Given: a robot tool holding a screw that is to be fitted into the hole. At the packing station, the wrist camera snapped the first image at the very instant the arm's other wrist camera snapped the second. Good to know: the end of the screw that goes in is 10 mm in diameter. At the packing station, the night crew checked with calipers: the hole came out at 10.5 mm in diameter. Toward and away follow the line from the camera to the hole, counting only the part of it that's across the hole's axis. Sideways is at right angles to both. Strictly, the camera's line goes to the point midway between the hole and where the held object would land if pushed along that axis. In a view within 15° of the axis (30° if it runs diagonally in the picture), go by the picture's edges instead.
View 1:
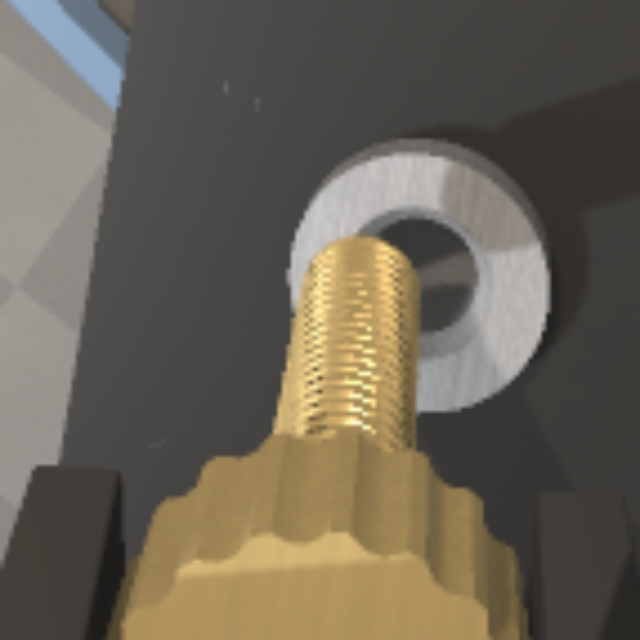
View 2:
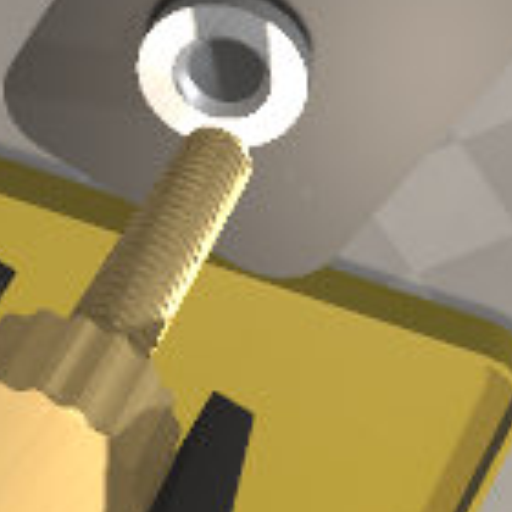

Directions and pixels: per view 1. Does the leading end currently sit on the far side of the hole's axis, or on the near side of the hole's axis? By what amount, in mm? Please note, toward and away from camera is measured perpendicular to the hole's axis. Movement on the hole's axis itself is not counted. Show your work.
View 1: leading end at (360, 290), hole at (417, 283)
View 2: leading end at (216, 156), hole at (222, 77)
Let g be the gap along the axis, d the offset away from view 1's camera, and s the offset to the right in view 1
s ≈ -4.5 mm
In view 1 it looks 1.9 mm out along the axis: 0.44 g + 0.9 d + 0.03 s = 1.9
In view 2 it looks 9.3 mm out along the axis: 0.64 g - 0.72 d - 0.27 s = 9.3
Solving: g = 9.8 mm, d = -2.5 mm
Answer: Near side, 2.5 mm
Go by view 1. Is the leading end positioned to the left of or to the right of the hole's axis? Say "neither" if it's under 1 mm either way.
Left
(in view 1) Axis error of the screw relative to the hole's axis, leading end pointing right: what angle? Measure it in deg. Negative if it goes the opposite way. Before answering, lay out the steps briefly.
Leading end at (360, 290)
30 mm back along its center line: (336, 515)
If it were straight, that would be at (283, 508)
The difference has a component of 53.2 px right
At about 15.65 px/mm, that's 53.2 / 15.65 = 3.4 mm
Its tail end leans asin(3.4 / 30) = 7° that way, so its leading end points left
Answer: -7
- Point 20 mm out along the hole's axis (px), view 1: (383, 404)
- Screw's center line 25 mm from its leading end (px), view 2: (135, 294)
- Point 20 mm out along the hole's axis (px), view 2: (179, 180)
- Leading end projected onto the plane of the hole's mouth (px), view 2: (235, 108)
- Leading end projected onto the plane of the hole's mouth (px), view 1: (378, 239)
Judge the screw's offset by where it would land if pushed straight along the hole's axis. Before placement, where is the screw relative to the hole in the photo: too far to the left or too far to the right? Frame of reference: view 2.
It's too far to the right.
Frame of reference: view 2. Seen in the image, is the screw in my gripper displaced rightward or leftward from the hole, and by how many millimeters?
Rightward, 3.2 mm
